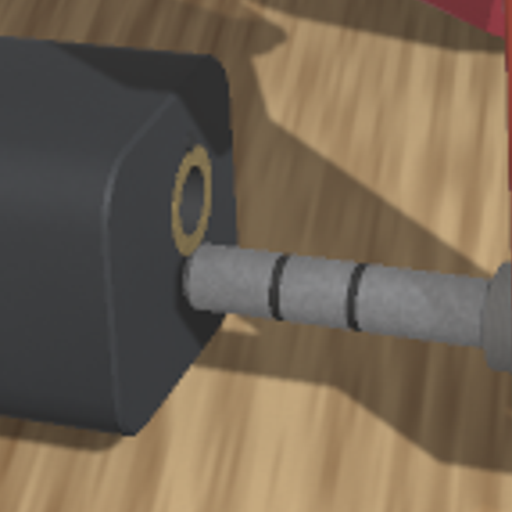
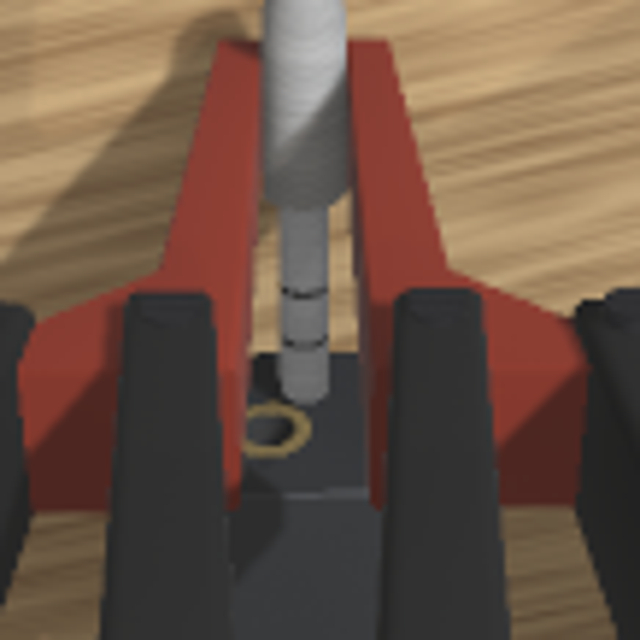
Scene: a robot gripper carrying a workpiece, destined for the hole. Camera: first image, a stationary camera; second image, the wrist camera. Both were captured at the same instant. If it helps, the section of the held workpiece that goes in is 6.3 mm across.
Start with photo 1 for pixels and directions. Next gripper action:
Shift the workpiece 7 mm toward the top of the picture and 1 mm to the far side. Then push it straight in.
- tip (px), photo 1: [191, 274]
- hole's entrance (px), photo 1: [192, 200]
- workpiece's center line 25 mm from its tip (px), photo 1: [445, 308]
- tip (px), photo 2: [304, 393]
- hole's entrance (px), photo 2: [269, 429]
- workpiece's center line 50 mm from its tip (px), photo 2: [303, 38]
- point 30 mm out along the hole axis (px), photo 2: [263, 222]
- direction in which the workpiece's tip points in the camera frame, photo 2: [-0.01, 0.92, 0.39]
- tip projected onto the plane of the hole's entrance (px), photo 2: [304, 401]
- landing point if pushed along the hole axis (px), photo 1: [178, 273]
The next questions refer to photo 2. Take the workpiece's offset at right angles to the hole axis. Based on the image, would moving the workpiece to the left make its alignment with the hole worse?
No
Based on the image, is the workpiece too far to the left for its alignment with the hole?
No
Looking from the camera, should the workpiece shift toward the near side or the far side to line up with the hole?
Near side
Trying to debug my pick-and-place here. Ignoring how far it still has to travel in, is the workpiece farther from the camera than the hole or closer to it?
Farther
